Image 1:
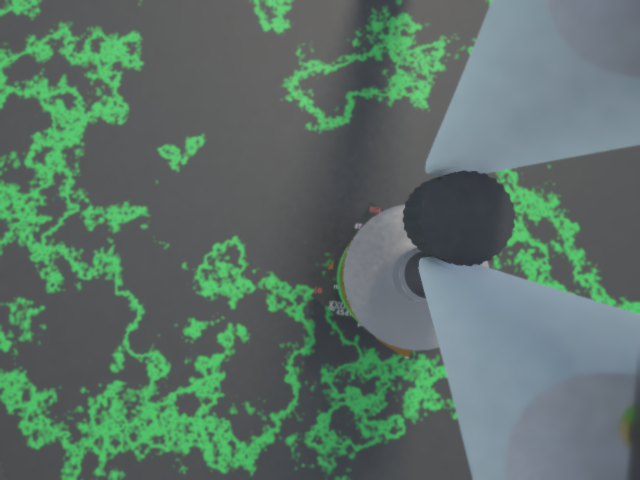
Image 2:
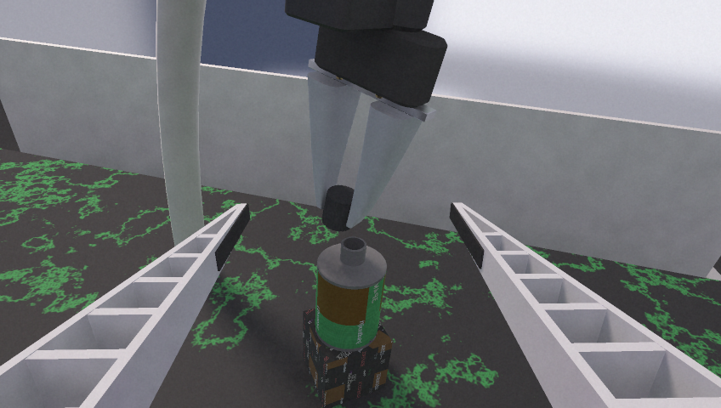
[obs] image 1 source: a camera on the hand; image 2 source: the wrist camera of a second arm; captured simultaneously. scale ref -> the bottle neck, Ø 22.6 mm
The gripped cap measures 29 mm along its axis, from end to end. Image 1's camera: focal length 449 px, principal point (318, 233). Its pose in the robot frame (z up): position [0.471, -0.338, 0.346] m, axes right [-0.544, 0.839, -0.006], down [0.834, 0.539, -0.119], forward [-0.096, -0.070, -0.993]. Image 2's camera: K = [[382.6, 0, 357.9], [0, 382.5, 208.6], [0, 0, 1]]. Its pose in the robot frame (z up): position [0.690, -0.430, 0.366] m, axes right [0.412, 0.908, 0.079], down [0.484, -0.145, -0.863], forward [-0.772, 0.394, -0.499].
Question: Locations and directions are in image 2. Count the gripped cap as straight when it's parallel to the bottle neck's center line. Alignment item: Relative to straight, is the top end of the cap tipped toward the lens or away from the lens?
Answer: The top end is tipped 6° toward the lens.
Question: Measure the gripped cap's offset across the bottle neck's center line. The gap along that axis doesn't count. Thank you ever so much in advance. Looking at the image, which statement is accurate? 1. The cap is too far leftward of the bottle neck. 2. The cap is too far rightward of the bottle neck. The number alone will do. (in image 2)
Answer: 1
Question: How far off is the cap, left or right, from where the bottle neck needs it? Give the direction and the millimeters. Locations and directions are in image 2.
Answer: 15.9 mm left
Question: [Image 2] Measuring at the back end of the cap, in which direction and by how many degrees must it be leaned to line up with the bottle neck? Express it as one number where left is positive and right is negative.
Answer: +8°
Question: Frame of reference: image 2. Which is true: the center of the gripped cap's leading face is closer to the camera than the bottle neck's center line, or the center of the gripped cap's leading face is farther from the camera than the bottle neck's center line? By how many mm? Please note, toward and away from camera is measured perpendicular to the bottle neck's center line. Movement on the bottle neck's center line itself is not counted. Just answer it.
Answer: 12.2 mm farther
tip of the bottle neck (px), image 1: (428, 274)
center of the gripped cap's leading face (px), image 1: (441, 217)
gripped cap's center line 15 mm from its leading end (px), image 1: (453, 217)
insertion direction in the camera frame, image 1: [0.01, 0.12, 0.99]
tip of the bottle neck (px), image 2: (353, 243)
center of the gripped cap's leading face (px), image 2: (337, 221)
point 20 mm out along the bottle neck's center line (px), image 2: (355, 224)
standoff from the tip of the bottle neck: 14.3 mm
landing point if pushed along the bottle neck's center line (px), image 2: (336, 234)
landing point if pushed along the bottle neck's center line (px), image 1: (432, 222)
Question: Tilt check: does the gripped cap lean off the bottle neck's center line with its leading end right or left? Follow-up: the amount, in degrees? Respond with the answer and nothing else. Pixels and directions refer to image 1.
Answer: 1° right
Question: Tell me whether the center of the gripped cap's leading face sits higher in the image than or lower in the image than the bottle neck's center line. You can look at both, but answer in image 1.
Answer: higher
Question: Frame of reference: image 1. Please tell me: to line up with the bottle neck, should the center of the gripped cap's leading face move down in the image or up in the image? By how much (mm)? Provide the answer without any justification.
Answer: 19.9 mm down
